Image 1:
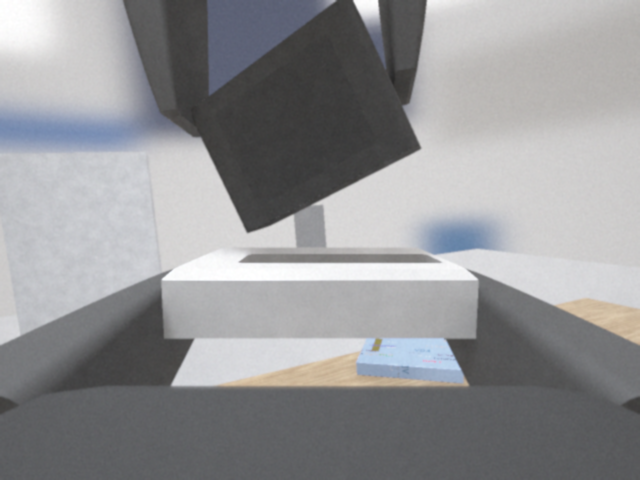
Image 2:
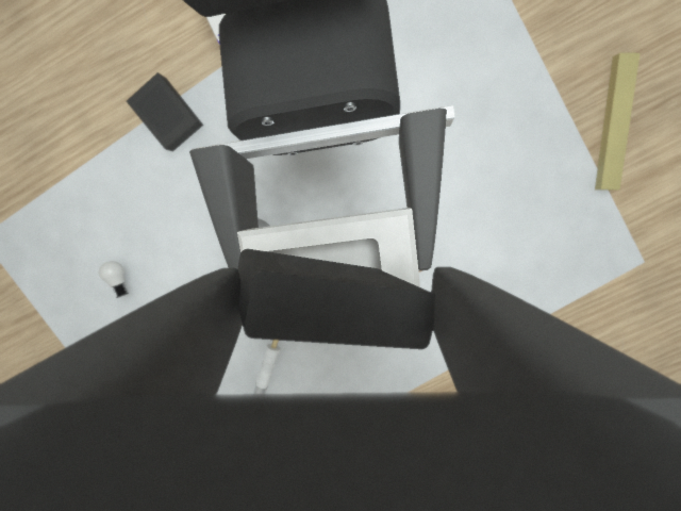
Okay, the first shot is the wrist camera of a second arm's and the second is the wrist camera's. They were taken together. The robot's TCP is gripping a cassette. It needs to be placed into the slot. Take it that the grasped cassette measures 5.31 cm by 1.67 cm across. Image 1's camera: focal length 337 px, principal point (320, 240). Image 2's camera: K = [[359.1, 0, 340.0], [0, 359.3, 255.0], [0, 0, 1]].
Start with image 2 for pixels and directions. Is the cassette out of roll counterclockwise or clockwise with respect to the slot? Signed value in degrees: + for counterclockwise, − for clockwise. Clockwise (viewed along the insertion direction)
-20

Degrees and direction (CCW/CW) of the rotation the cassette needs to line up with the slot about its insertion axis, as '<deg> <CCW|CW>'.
20 CCW

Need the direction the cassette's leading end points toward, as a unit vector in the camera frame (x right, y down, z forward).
[-0.34, -0.16, 0.93]

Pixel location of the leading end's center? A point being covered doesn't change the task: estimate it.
(312, 281)

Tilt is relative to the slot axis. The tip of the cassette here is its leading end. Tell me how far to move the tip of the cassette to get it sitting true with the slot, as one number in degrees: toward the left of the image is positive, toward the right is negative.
-26°

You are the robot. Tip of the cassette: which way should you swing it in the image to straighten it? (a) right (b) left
a

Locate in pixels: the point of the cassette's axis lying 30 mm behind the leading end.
(340, 305)

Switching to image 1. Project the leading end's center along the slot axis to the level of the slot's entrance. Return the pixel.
(331, 257)

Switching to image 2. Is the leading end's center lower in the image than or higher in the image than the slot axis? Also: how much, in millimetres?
Lower, 1.8 mm

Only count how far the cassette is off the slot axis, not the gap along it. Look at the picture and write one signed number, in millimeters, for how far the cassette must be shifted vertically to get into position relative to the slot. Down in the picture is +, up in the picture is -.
-1.8 mm

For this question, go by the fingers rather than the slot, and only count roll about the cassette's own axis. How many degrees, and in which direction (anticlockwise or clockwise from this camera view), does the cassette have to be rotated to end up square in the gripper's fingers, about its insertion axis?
12°, anticlockwise

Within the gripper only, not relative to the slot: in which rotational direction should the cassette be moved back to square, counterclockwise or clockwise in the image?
Counterclockwise

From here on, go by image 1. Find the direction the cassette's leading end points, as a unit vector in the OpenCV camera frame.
[0.43, 0.90, 0.03]

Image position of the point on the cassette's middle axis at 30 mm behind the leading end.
(285, 95)

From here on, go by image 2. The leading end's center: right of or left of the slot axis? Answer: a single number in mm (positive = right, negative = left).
2.4

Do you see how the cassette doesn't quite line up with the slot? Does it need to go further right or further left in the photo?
It needs to go further left.

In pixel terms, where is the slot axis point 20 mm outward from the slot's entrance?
(304, 277)

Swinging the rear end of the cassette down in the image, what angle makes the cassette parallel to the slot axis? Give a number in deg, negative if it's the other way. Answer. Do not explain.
0

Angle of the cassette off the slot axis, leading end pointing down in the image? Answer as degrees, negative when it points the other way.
0

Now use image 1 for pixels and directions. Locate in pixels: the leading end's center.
(331, 192)

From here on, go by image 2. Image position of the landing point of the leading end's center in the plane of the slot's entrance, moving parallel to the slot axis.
(320, 271)

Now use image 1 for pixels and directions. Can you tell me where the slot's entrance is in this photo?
(338, 258)

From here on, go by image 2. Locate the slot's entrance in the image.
(314, 266)

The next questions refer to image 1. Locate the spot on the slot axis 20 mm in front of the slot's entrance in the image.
(339, 186)

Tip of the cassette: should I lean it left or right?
Left.

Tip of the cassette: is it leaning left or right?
Right.
